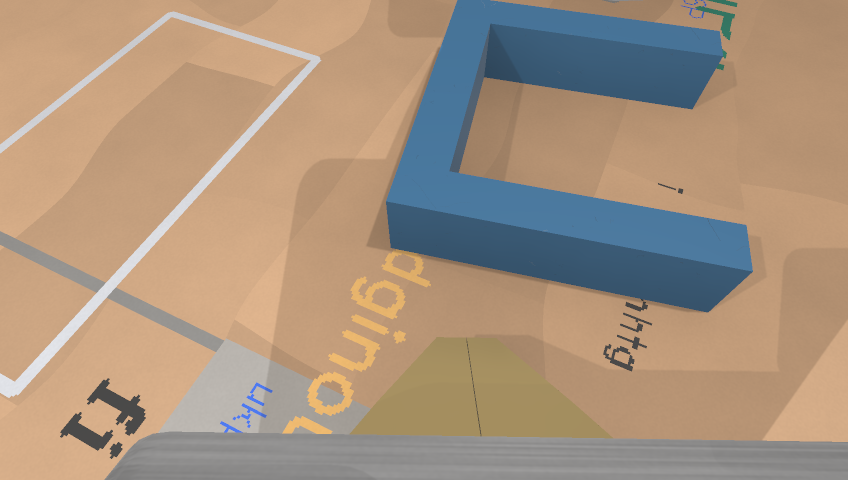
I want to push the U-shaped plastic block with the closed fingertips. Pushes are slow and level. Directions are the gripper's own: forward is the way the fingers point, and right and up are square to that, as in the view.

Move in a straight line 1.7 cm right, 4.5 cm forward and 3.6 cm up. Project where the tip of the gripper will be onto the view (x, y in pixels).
[513, 186]

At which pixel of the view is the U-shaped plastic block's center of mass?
[533, 126]

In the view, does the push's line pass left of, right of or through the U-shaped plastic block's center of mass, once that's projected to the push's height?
Through it

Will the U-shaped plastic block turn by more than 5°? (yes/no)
no

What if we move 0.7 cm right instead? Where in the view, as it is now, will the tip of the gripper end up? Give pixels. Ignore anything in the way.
[493, 358]

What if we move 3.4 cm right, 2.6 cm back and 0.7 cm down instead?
[629, 452]
